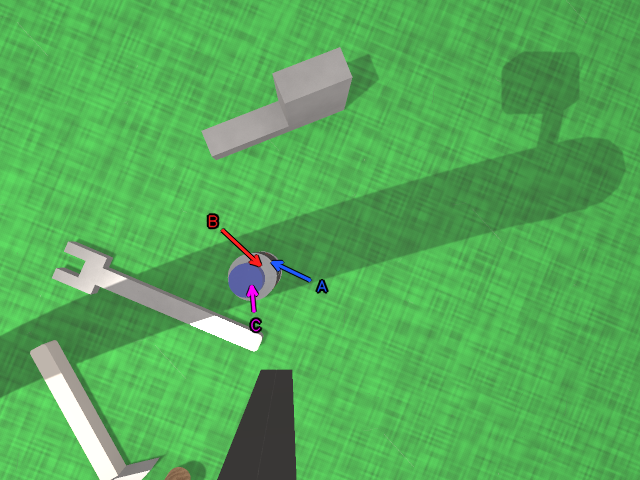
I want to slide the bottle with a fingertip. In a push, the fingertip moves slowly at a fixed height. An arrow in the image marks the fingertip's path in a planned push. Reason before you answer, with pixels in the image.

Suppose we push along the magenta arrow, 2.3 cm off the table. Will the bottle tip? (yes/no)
Center of mass: (256, 274)
Path: (254, 311) to (251, 286)
The push is 2.3 cm up, and the edge of the base is 2.2 cm past the center of mass.
Tipping takes table friction over about 1.0, and most tables have less.
Answer: no
